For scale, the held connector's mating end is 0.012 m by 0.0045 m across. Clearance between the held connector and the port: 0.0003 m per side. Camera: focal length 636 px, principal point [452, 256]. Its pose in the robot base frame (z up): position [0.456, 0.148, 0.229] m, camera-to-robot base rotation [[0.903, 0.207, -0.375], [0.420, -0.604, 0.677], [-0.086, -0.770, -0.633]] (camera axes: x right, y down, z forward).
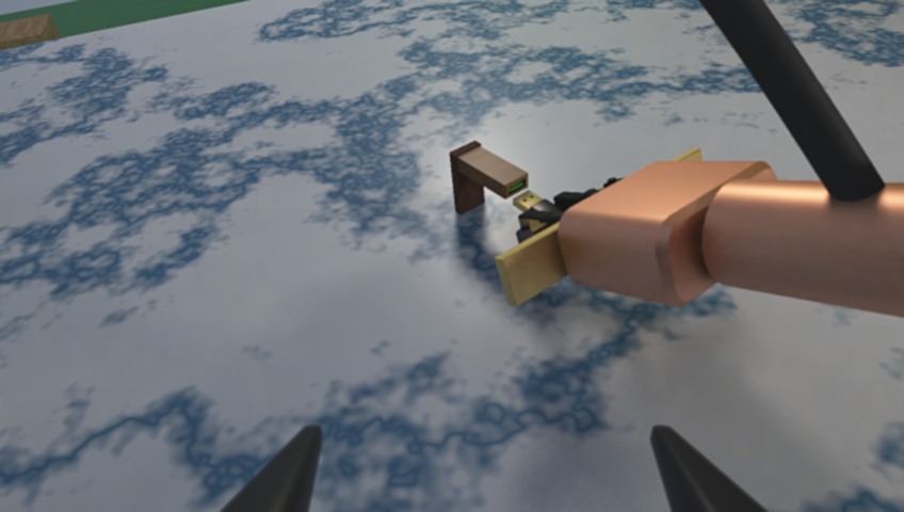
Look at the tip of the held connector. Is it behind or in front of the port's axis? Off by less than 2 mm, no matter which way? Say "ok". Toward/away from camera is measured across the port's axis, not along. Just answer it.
Behind

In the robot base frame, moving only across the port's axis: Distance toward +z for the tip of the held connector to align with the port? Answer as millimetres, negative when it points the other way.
+5.1

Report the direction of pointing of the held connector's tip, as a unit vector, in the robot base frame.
[-0.90, 0.42, 0.11]

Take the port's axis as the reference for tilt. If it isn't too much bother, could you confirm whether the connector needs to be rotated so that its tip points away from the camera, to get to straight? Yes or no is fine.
Yes

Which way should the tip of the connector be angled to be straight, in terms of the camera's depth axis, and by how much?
Away from the camera, 6°

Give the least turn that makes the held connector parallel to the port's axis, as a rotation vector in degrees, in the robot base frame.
[-3, -5, -3]

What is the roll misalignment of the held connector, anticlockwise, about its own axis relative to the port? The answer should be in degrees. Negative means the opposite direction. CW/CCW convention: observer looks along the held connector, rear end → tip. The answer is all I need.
-1

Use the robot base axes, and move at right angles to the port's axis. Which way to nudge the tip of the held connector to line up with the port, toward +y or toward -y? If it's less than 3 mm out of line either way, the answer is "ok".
ok
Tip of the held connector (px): [520, 197]
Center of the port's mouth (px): [517, 186]
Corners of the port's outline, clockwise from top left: [508, 187], [526, 177], [526, 185], [508, 195]
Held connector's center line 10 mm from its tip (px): [533, 206]
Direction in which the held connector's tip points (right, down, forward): [-0.65, -0.52, 0.55]
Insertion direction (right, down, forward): [-0.61, -0.46, 0.65]
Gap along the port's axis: 2.9 mm
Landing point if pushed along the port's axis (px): [516, 194]
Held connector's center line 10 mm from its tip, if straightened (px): [533, 204]
